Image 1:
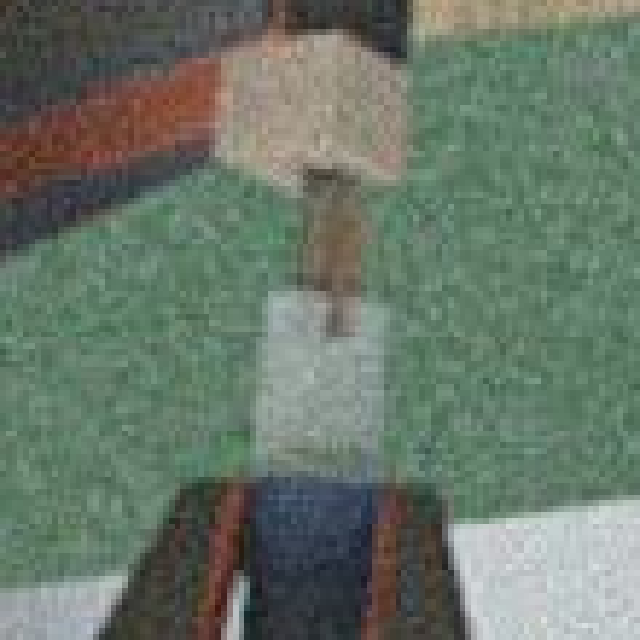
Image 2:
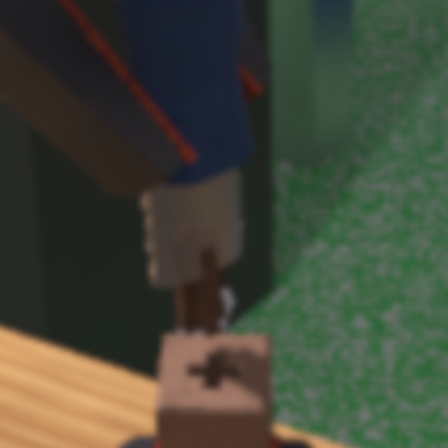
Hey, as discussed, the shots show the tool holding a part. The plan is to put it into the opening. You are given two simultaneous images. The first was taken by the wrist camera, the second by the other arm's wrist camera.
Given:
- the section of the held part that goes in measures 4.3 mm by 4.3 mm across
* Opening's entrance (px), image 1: (308, 170)
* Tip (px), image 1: (335, 197)
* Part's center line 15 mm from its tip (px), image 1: (320, 409)
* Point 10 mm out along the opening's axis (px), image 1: (298, 307)
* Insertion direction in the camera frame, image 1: [0.02, -0.94, 0.33]
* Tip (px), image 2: (202, 324)
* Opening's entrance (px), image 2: (214, 370)
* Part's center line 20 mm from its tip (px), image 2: (190, 149)
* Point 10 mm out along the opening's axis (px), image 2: (208, 288)
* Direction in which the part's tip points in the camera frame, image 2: [-0.02, 0.80, 0.60]
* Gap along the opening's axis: 2.6 mm
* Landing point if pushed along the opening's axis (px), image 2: (204, 345)
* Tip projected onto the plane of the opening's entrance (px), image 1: (338, 162)
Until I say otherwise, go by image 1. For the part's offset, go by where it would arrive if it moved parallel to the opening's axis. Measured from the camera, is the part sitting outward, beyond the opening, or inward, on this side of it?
Inward
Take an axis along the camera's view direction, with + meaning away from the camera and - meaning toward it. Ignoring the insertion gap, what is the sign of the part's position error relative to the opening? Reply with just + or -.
-
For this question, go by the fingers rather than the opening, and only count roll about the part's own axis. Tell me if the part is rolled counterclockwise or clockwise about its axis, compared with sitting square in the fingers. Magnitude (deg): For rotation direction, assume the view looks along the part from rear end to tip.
24° clockwise
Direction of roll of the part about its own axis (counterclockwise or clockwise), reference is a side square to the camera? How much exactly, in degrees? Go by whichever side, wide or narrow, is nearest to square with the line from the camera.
Can't tell exactly from this view: probably between 44° clockwise and 0°. A closer look or another angle would help.
